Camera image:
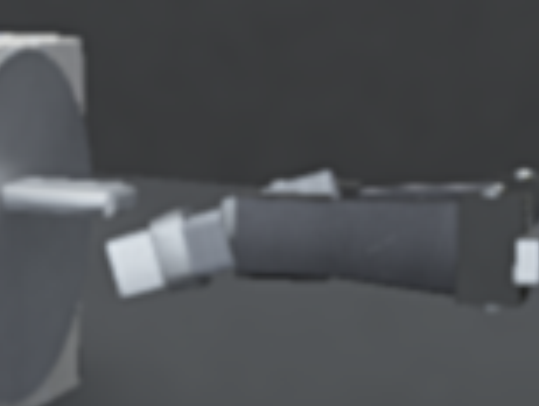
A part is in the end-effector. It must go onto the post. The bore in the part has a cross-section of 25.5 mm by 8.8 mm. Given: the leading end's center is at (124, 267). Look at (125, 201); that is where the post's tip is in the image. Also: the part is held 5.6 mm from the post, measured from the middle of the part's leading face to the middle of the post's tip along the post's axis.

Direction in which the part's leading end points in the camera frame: [-0.95, 0.26, 0.18]
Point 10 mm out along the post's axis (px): (157, 203)
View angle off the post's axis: 70 deg
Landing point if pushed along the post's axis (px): (106, 265)
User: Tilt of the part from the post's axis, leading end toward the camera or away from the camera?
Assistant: Toward
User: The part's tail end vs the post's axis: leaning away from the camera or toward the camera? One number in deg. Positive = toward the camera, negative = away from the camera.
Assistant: -9
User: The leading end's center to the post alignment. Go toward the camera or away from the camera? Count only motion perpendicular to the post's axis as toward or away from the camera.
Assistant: Away
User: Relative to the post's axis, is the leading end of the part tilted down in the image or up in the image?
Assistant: Down
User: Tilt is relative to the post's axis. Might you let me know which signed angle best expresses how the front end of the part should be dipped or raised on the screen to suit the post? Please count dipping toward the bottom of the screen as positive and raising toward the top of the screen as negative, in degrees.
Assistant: -20°
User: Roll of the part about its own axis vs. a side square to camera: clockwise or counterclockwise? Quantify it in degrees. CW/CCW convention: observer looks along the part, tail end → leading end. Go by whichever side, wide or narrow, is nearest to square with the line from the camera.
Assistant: Counterclockwise, 1 deg
